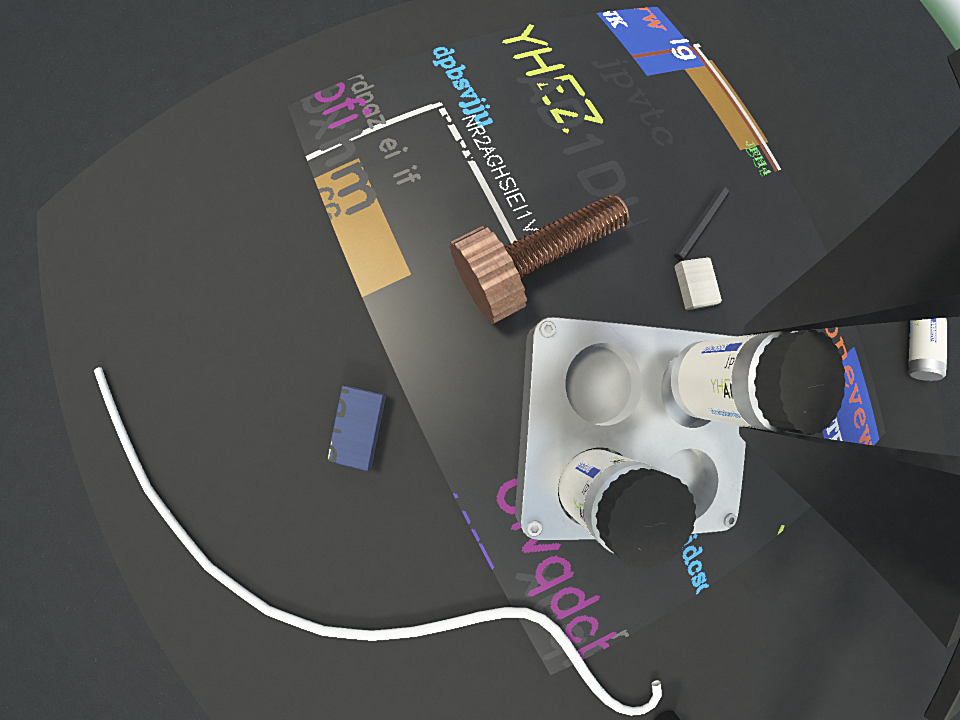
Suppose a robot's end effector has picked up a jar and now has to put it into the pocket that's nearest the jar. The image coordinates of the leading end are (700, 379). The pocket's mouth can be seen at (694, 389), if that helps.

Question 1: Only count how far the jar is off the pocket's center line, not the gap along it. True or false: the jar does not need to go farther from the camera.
False
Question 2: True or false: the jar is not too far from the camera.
True
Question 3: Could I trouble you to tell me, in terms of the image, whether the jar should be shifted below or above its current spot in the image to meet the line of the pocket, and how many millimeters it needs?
Below, 4.1 mm
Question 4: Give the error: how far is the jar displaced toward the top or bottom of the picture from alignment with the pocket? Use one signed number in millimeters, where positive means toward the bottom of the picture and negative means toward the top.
-4.1 mm
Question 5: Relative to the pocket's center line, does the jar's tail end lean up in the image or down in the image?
down
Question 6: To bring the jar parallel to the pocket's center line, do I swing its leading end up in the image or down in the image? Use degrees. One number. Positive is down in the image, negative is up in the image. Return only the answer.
3
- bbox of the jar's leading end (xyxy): [672, 346, 727, 412]
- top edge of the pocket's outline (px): (691, 350)
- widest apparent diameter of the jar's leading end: 66 px
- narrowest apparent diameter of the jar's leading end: 54 px
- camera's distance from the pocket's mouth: 20.8 cm
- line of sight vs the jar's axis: 32 deg
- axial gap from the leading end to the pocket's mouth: 12.4 mm
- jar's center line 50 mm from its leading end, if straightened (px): (777, 372)
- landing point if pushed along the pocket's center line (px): (686, 380)
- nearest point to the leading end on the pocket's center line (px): (708, 388)
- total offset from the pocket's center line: 5.6 mm
